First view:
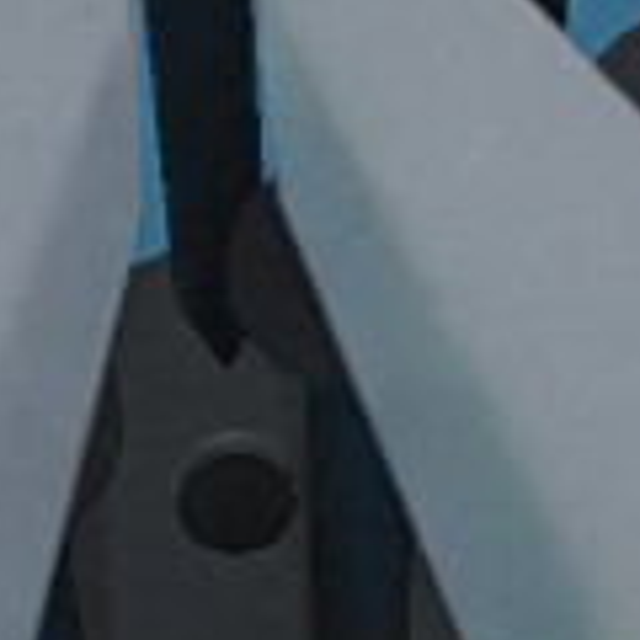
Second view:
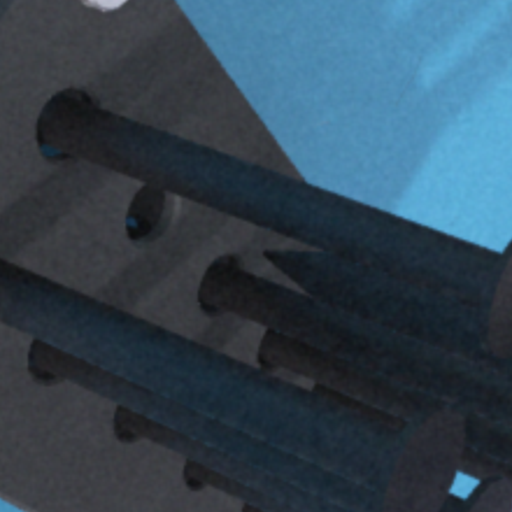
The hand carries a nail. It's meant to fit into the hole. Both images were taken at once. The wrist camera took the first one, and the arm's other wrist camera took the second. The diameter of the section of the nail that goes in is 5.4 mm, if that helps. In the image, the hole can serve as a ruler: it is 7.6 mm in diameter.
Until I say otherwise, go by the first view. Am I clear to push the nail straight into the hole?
Yes. It's lined up and straight, so guide it straight in.
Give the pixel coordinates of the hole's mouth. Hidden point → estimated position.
(236, 492)
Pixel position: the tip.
(227, 360)
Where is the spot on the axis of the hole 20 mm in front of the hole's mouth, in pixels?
(225, 326)
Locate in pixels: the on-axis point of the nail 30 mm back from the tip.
(202, 56)
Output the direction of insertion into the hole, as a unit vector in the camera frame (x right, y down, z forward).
[-0.02, 0.67, 0.74]
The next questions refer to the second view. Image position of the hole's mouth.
(153, 213)
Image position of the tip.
(265, 253)
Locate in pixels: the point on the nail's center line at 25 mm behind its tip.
(460, 328)
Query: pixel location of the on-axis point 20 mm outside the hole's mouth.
(297, 269)
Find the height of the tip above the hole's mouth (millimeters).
15.3 mm
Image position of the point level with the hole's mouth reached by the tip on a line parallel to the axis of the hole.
(156, 210)
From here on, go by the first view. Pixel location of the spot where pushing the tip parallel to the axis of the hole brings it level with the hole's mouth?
(235, 485)
